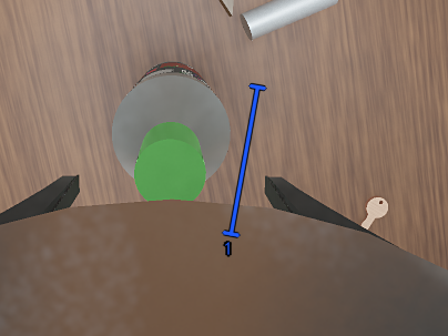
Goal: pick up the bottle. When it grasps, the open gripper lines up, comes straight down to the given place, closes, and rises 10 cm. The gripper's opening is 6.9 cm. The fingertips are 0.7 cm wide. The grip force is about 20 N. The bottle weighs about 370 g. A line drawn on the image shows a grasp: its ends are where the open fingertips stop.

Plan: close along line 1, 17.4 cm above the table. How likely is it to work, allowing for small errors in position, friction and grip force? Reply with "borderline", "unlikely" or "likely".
unlikely
